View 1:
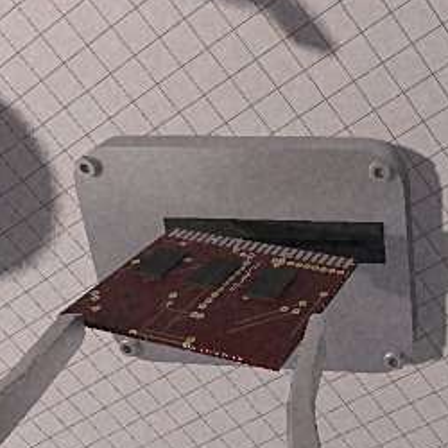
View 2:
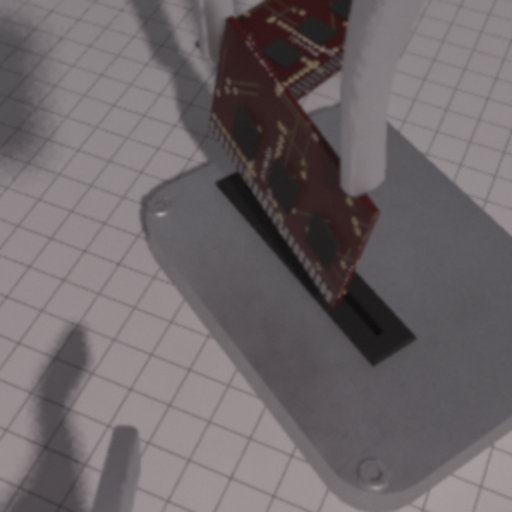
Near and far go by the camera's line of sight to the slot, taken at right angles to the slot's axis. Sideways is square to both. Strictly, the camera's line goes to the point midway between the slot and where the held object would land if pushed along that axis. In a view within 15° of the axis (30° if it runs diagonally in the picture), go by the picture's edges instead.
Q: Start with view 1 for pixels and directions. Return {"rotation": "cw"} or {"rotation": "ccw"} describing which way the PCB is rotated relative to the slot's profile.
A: {"rotation": "cw"}
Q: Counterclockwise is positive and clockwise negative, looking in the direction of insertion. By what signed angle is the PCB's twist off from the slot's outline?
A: -2.1°
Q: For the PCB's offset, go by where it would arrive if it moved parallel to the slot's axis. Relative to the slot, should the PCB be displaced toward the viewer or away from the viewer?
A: Away from the viewer
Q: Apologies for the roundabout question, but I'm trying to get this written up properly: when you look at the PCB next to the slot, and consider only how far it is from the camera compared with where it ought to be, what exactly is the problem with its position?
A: It's too close to the camera
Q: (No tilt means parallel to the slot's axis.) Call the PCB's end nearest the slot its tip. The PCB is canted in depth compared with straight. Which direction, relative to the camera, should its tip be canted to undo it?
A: Away from the camera
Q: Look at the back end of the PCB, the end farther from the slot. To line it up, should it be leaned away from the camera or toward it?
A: Toward it
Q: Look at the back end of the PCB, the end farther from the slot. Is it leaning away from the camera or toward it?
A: Away
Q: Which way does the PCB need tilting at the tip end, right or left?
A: Left
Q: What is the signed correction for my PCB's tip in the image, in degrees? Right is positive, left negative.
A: -7.7°
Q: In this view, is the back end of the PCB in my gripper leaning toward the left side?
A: Yes
